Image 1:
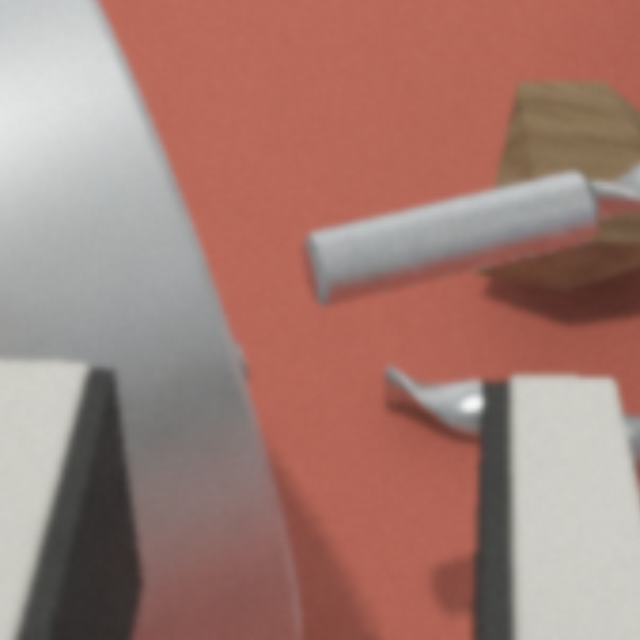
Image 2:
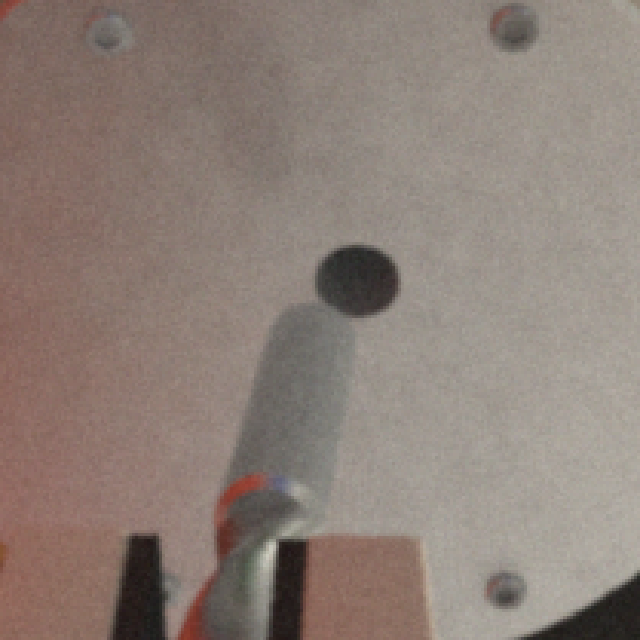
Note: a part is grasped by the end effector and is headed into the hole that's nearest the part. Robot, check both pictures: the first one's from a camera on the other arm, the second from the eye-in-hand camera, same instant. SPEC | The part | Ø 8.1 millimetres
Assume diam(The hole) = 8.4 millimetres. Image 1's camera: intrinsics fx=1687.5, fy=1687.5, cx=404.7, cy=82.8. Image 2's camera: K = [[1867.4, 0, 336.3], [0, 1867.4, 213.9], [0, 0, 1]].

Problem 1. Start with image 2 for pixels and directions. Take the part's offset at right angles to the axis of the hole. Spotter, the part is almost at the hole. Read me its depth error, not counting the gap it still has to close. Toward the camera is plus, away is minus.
+3 mm

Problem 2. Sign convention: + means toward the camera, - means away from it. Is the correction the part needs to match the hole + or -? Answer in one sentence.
The correction is -.

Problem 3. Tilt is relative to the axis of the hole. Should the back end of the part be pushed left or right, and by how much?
Right, 3°

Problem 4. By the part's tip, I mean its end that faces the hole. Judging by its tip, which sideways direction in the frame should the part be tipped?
Left

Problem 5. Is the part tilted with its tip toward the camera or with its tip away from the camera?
It's tilted 7° with its tip away from the camera.

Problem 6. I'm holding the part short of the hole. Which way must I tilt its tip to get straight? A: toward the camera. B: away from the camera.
A

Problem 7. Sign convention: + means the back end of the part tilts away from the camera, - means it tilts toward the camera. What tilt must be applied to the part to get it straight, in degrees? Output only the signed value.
+7

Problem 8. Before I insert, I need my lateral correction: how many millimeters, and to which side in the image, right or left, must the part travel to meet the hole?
4 mm, right

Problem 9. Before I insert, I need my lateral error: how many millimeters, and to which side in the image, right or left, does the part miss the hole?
4 mm, left
